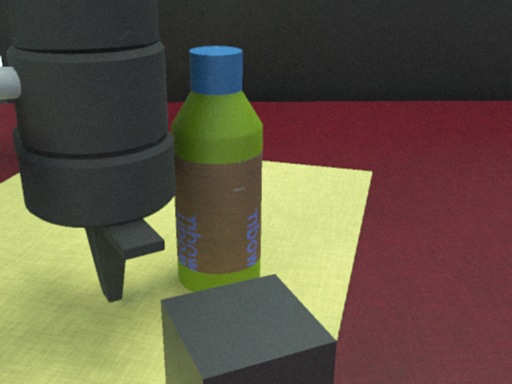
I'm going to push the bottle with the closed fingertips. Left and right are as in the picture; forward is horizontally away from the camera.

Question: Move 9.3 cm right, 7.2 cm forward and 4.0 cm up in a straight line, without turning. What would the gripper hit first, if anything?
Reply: The bottle
